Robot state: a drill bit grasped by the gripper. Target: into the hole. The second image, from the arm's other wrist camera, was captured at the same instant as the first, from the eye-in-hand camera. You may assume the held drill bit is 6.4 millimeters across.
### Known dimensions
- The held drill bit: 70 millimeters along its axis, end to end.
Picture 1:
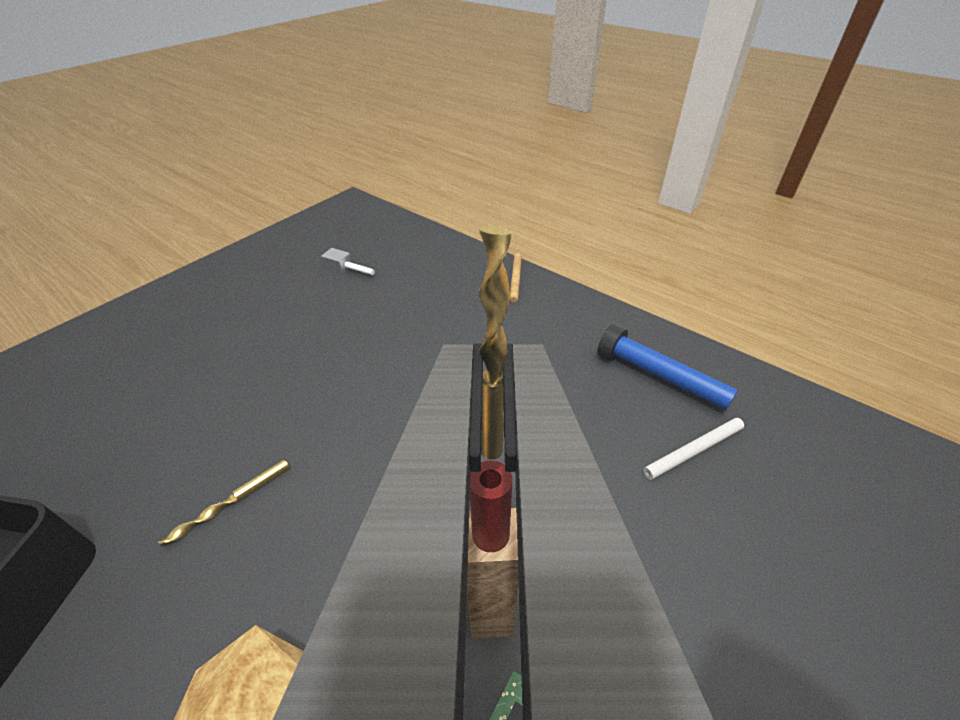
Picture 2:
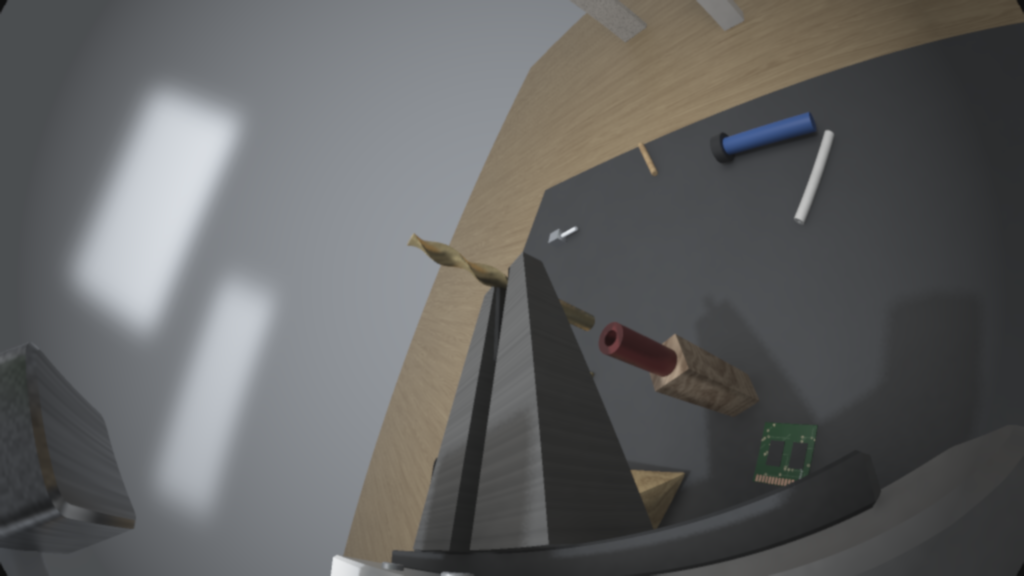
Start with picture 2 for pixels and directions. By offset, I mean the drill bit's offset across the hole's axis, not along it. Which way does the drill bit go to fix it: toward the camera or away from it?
Toward the camera, 1.7 mm.

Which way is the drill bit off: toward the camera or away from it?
Away from the camera, 1.7 mm.

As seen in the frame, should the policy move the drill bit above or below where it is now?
Below

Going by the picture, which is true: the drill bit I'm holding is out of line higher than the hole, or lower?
higher

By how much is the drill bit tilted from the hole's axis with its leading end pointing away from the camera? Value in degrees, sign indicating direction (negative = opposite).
0.4

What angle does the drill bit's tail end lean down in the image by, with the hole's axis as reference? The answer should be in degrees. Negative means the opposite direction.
-0.5

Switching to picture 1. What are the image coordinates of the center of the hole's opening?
(490,478)

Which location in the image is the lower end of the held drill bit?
(491,451)

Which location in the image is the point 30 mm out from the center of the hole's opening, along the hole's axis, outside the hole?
(490,415)

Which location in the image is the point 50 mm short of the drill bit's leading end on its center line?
(493,316)

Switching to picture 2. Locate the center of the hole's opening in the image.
(610,338)

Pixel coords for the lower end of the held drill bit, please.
(590,323)

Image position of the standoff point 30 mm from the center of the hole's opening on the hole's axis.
(548,310)

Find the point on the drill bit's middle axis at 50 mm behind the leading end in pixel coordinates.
(470,267)

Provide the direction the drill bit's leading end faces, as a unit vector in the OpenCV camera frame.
[0.83, 0.39, 0.40]

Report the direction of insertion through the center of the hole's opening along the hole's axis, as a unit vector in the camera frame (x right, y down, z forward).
[0.84, 0.38, 0.39]

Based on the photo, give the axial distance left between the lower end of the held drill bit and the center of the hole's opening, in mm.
10.5 mm

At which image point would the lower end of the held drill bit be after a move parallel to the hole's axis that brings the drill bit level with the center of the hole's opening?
(609,332)

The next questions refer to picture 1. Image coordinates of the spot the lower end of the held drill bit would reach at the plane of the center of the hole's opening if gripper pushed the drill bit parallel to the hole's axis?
(491,471)
